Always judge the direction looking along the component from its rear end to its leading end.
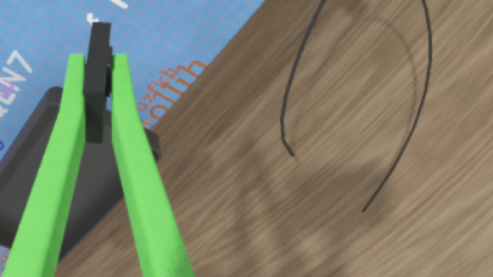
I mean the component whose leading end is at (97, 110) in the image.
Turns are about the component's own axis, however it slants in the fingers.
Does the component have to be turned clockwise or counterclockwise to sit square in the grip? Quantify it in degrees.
counterclockwise, 5 deg

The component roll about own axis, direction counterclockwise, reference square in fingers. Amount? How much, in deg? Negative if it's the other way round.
-5
